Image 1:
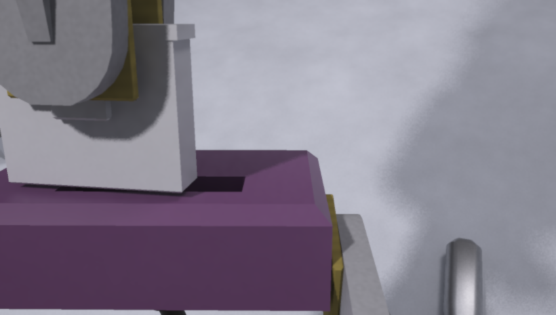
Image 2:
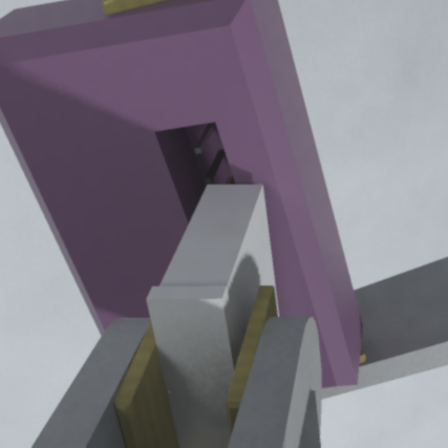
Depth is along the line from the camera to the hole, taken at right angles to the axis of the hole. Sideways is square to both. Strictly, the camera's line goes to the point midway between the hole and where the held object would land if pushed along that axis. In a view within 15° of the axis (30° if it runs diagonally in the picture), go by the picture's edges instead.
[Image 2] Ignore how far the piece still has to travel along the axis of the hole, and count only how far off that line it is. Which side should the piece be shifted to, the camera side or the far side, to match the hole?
The camera side, 5.2 mm.
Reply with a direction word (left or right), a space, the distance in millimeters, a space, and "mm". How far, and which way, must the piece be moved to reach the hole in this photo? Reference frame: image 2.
left 5.5 mm
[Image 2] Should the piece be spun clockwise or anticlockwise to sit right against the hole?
anticlockwise
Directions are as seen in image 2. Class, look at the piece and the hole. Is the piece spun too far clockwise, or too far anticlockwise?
clockwise
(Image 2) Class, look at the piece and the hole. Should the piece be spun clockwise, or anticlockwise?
anticlockwise
